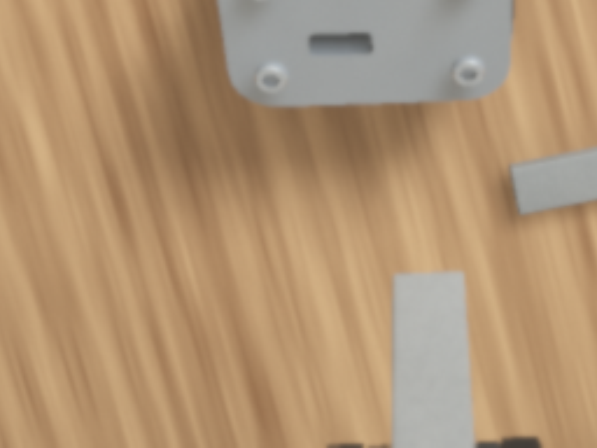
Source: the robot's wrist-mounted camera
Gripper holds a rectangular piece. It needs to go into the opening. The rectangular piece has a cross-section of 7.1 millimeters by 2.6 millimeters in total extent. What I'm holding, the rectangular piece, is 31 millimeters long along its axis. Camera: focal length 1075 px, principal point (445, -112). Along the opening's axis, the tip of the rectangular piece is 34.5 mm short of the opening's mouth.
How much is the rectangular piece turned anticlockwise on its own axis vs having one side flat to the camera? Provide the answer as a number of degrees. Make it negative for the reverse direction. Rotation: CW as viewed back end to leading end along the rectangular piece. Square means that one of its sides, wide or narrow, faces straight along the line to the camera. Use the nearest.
0.0
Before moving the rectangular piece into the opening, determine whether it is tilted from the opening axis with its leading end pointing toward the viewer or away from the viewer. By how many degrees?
0.5° away
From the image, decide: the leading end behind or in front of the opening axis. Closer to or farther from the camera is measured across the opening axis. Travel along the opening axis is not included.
behind
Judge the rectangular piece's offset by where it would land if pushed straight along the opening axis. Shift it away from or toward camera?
Toward
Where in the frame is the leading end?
(428, 278)
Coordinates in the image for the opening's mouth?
(340, 44)
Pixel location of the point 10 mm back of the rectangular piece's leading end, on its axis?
(430, 367)
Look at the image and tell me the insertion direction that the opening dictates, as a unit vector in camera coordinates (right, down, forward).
[-0.04, -0.51, 0.86]
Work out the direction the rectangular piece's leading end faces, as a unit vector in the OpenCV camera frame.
[-0.04, -0.50, 0.86]
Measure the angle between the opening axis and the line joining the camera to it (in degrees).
39.1
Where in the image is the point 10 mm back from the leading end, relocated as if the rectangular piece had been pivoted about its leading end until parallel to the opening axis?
(430, 368)
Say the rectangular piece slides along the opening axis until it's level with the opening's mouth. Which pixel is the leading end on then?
(422, 56)
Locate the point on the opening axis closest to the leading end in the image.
(323, 266)
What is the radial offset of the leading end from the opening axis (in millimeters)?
11
